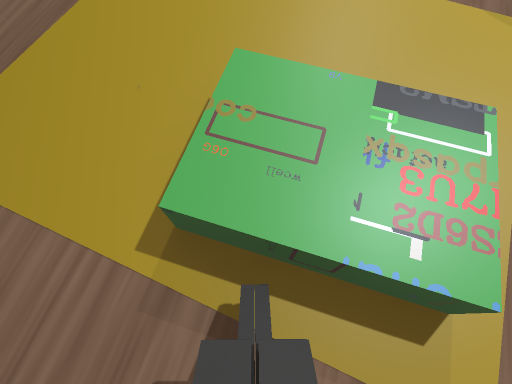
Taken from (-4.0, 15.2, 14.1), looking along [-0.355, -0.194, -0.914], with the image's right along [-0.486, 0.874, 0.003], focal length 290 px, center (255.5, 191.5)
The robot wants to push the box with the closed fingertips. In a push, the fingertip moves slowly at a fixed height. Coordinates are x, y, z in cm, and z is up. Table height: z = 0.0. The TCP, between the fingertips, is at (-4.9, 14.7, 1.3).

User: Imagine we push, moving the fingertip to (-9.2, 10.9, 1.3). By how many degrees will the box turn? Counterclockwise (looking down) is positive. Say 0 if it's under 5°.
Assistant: -25

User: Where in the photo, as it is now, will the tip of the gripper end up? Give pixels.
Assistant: (231, 172)

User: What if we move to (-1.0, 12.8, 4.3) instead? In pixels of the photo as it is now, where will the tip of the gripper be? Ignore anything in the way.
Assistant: (133, 371)

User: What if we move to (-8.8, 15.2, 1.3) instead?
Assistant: (305, 219)
